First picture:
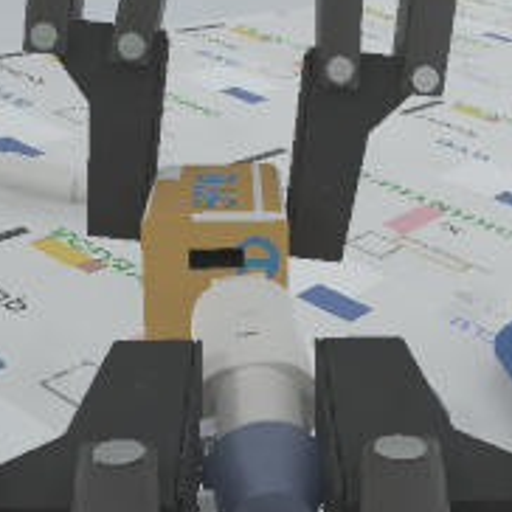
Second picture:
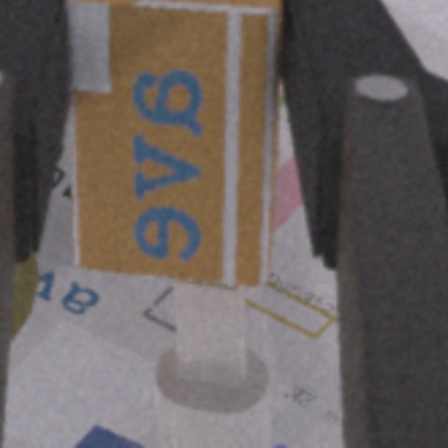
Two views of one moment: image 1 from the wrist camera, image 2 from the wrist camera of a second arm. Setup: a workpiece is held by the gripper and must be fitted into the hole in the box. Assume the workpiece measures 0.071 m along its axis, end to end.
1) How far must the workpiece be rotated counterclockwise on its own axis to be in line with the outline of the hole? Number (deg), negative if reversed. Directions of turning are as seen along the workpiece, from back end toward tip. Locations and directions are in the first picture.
-6

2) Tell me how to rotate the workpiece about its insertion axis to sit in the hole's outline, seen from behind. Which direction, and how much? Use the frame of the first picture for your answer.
Clockwise, 6 degrees

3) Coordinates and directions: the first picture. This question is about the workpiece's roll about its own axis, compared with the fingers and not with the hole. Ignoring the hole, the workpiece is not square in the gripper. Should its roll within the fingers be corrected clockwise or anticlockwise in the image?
Clockwise

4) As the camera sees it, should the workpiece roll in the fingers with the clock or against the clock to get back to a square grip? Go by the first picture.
with the clock

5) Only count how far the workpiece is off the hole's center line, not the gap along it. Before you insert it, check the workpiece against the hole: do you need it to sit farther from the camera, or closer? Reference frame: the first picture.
Closer

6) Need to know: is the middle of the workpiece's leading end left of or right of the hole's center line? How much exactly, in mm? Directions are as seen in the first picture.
3.7 mm right
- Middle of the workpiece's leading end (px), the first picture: (239, 284)
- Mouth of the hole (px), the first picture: (216, 258)
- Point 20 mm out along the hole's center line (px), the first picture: (214, 300)
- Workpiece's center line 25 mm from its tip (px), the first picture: (247, 344)
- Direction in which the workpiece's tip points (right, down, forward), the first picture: [-0.07, -0.22, 0.97]
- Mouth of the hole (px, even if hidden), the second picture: (178, 238)
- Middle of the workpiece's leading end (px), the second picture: (208, 278)
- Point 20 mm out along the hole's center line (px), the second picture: (178, 368)
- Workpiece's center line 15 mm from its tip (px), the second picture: (211, 373)
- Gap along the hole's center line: 7.2 mm
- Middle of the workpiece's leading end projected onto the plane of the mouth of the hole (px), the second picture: (209, 230)
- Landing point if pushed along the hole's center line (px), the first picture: (239, 270)

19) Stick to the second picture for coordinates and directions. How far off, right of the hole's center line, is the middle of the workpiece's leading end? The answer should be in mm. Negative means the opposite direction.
3.8
